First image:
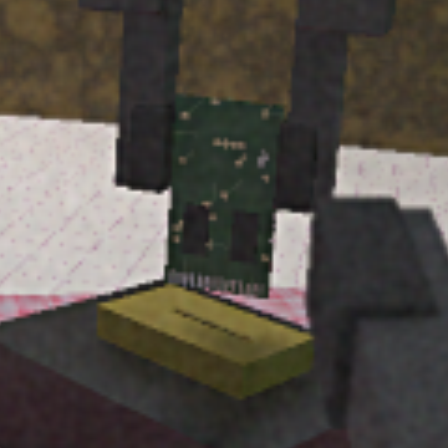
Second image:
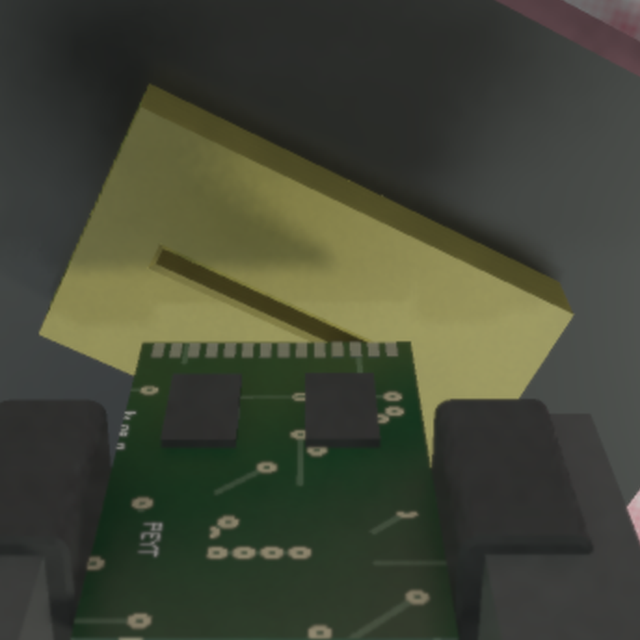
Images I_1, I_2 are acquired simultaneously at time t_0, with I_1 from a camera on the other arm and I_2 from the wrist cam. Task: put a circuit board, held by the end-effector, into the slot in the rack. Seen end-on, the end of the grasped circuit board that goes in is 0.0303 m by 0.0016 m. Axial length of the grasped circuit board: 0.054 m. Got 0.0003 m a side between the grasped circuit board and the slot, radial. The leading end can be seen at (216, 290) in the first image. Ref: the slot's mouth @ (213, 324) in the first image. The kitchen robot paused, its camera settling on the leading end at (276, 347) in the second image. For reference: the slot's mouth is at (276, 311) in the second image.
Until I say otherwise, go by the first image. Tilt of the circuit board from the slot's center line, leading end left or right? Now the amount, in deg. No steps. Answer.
0 degrees
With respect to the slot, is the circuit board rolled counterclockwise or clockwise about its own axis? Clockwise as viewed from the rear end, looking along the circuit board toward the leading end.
Counterclockwise
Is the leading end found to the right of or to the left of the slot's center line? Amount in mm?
0 mm
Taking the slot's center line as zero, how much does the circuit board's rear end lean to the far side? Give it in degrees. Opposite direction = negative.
0
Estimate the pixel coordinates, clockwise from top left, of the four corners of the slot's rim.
(172, 310), (177, 308), (257, 339), (252, 341)
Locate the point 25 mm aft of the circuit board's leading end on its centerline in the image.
(222, 204)
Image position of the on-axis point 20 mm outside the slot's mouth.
(219, 257)
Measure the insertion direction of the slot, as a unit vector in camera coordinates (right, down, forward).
[-0.05, 0.96, 0.27]
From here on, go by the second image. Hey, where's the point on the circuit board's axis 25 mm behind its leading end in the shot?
(271, 459)
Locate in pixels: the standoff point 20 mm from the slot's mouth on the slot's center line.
(274, 388)
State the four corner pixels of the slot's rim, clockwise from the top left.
(162, 250), (394, 356), (385, 370), (155, 266)
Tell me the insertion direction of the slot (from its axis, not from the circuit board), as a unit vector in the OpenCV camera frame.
[0.01, -0.49, 0.87]
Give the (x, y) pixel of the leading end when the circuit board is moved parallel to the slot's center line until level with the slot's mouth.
(277, 310)
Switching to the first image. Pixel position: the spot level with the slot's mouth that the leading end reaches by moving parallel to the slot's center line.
(213, 325)
